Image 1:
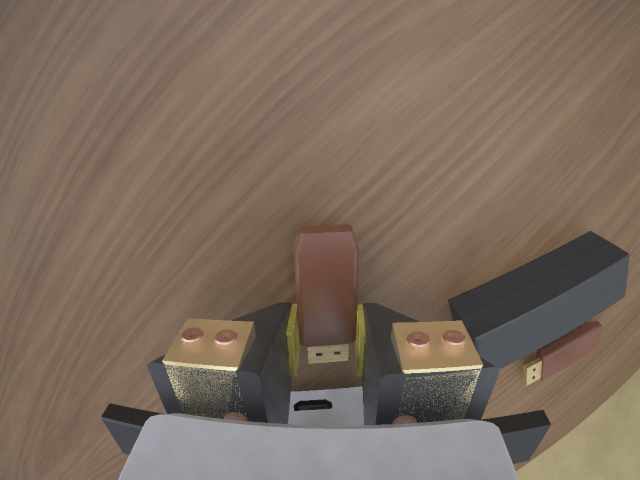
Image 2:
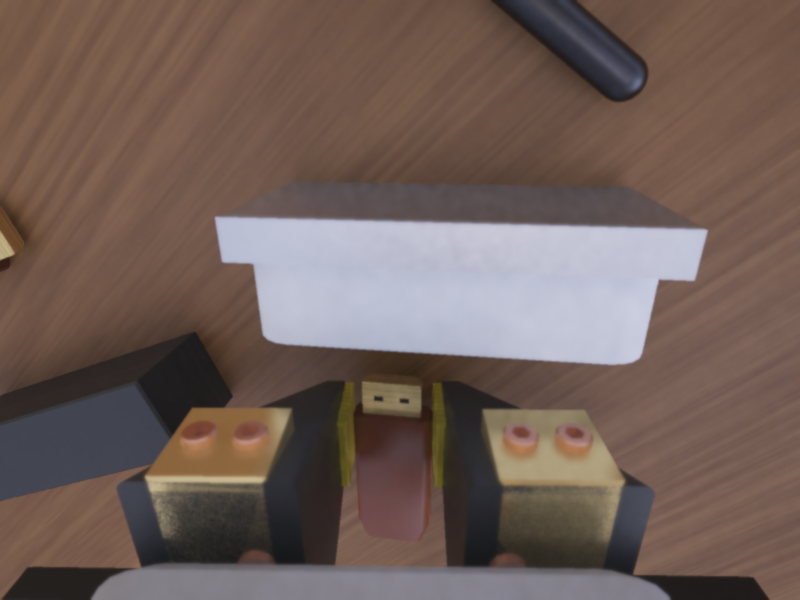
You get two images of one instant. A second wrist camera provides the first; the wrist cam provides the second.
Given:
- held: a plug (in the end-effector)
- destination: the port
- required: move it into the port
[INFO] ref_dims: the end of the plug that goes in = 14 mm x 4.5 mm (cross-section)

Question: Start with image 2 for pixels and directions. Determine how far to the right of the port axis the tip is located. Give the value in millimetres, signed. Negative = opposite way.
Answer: -6
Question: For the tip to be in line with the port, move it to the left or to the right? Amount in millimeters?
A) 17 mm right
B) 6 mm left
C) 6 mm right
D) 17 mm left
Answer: C
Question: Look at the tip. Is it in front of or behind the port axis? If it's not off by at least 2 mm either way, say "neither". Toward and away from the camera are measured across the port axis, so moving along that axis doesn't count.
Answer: behind
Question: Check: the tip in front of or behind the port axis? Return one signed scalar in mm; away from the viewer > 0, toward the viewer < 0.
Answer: 4
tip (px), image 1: (327,358)
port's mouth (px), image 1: (312,404)
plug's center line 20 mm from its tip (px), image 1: (327,312)
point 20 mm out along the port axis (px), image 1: (310,367)
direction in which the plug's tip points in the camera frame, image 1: [0.01, 0.92, 0.40]
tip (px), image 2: (392,379)
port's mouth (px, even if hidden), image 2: (418,305)
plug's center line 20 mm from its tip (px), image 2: (393,446)
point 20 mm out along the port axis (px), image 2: (417,385)
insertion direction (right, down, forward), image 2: [-0.01, -0.92, -0.40]
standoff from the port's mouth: 21 mm
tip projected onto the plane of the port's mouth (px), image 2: (391,297)
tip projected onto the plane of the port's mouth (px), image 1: (328,397)
